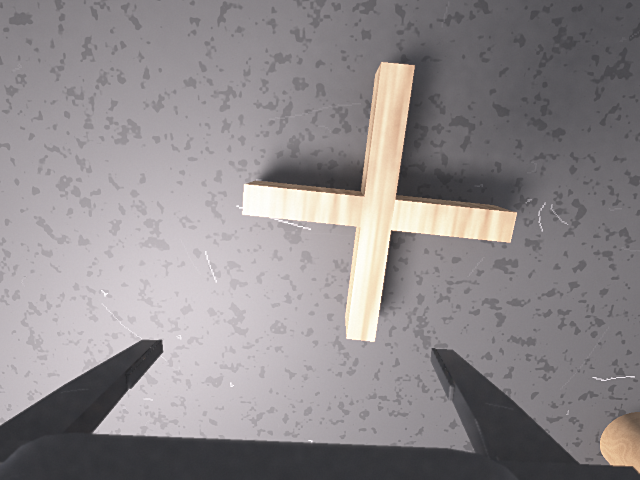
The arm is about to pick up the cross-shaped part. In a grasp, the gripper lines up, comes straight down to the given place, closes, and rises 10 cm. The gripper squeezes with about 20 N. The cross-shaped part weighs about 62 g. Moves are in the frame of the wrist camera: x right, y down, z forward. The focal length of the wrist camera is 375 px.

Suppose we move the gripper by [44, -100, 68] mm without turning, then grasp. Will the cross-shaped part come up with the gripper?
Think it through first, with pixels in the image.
Open fingertips: [306, 111] and [478, 112]
Their height above the table: 9 mm
Way in: clear.
The fingers overlap it by 18 mm from their tips.
Width at the pads: 14 mm
Once gripped, the pads press on it about 5° from head-on.
Weight: about 62 g
Center of mass: [374, 209], 49 mm horizontally from the middle of where it's gripped
The pads can hold that.
Answer: Yes.

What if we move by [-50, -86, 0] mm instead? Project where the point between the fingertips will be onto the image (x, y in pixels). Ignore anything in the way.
[141, 85]

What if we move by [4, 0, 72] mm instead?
[311, 309]

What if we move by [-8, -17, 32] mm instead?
[279, 286]

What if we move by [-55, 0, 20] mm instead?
[152, 334]

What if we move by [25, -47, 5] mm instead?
[370, 207]

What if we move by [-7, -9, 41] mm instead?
[285, 302]
